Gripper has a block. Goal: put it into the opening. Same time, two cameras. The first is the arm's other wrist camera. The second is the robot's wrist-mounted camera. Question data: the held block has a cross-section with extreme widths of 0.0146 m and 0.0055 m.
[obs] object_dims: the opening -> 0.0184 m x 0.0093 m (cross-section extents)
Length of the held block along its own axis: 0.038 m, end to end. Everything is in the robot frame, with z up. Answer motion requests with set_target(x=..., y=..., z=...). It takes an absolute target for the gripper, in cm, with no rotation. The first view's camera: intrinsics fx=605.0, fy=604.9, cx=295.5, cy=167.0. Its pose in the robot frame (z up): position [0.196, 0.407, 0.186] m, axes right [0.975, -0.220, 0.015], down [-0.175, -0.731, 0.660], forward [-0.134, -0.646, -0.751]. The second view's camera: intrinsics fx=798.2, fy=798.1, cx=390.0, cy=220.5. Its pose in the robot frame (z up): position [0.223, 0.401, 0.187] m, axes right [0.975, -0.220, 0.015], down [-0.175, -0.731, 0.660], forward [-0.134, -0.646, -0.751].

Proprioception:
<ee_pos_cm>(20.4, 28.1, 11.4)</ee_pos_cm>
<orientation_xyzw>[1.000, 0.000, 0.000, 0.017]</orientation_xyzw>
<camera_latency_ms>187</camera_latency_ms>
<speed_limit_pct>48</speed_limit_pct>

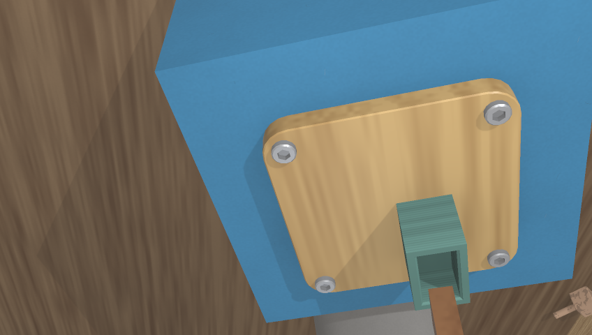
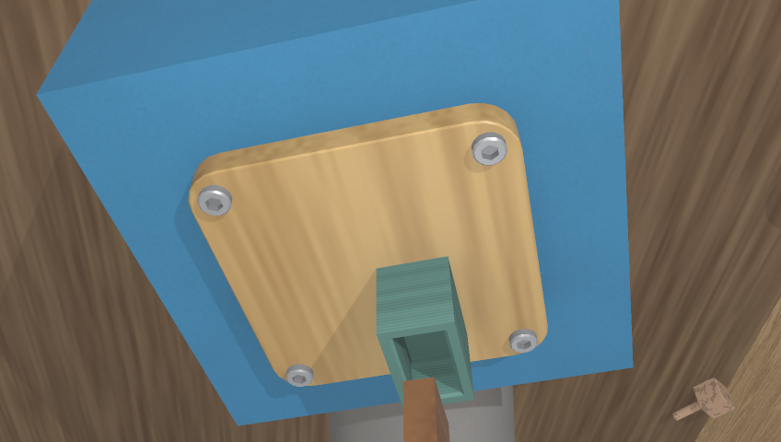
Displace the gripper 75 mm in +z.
set_target(x=20.4, y=28.1, z=18.9)
